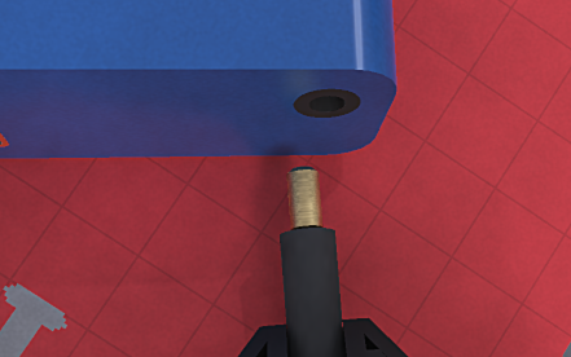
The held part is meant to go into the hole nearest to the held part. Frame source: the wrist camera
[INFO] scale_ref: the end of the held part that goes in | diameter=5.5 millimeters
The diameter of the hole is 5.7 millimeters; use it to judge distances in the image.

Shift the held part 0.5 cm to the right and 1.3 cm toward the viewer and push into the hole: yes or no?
No. Swing the held part's back end 4° toward the viewer, pivoting on its tip. Then make that move, and slide it straight in.
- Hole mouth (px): (327, 103)
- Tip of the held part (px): (302, 169)
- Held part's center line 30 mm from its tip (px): (316, 344)
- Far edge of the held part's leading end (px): (302, 172)
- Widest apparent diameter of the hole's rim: 37 px
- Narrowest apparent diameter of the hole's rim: 16 px
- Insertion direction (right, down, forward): [-0.05, -1.00, 0.06]
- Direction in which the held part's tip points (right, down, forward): [-0.08, -1.00, -0.01]
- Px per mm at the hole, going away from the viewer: 2.7
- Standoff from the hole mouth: 0.6 cm
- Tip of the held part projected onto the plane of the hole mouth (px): (300, 137)
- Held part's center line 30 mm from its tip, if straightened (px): (310, 343)
